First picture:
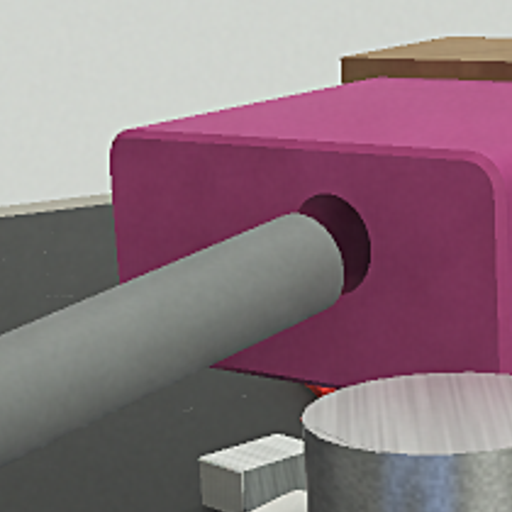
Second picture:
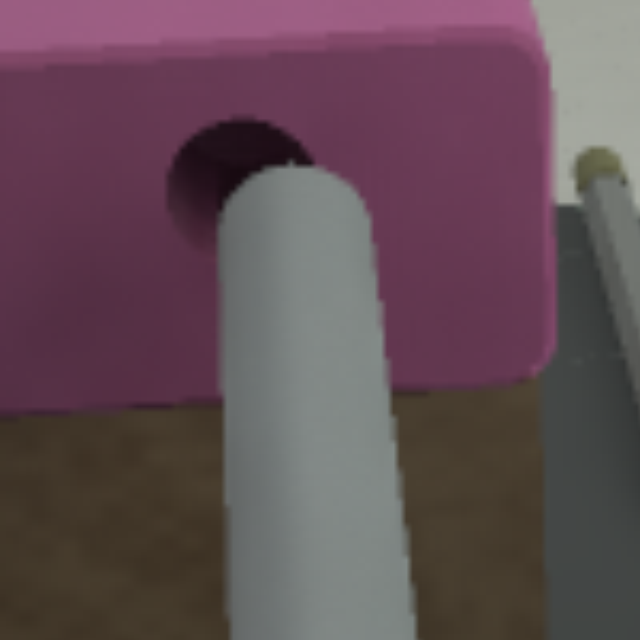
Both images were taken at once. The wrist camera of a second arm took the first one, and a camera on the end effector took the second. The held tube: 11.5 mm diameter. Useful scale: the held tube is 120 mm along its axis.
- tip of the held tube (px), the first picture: (303, 263)
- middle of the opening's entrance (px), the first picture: (330, 244)
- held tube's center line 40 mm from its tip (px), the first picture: (42, 381)
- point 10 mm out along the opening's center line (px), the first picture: (274, 261)
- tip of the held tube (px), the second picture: (294, 235)
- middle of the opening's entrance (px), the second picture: (243, 194)
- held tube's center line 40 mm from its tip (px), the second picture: (314, 519)
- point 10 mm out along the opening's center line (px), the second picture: (245, 242)
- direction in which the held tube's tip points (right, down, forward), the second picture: [-0.08, -0.62, 0.78]
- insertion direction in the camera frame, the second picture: [-0.08, -0.55, 0.83]
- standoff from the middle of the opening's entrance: 9 mm
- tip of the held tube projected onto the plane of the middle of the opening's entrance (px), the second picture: (291, 191)
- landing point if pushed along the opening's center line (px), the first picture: (355, 247)
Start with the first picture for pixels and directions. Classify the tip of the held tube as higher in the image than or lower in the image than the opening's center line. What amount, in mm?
lower, 1 mm
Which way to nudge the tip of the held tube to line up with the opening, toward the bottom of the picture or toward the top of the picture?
up
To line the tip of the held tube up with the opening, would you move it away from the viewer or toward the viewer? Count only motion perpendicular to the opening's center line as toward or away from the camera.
away
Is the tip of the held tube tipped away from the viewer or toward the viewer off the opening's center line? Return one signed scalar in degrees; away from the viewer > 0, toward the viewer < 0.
-1.7
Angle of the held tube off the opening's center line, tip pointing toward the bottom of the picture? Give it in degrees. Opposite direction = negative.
-5.2
